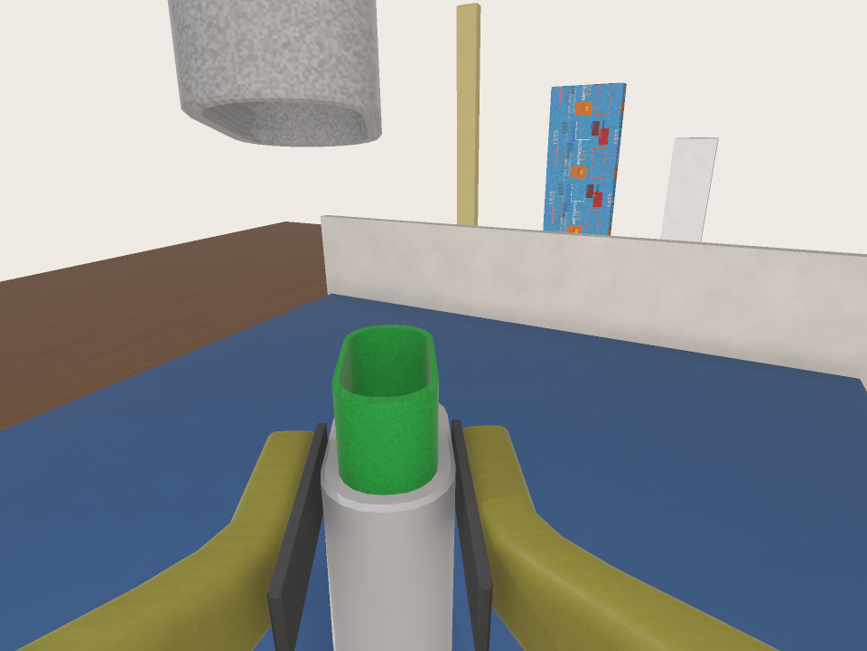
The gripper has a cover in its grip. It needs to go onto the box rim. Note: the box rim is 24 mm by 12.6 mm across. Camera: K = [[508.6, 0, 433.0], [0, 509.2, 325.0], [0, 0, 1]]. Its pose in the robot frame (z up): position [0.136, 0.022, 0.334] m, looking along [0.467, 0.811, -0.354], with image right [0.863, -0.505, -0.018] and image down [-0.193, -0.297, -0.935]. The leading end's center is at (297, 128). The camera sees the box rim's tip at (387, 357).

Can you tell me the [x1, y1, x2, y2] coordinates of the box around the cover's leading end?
[181, 97, 382, 147]

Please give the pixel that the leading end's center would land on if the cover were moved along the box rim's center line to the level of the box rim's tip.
(318, 368)

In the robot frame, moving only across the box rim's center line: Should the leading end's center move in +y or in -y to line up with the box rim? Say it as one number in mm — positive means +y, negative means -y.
-1

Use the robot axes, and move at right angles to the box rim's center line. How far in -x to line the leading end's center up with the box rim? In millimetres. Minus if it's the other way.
-9

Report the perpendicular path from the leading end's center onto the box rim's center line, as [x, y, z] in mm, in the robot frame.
[8.8, -1.3, -0.2]

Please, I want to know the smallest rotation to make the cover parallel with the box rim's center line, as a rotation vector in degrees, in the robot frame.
[8, -3, 0]

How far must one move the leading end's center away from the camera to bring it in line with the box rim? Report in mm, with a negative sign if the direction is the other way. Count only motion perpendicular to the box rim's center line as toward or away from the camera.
+2

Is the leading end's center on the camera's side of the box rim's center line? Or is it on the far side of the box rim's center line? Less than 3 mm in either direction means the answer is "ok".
ok

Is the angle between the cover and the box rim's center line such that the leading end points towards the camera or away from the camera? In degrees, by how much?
9 deg towards
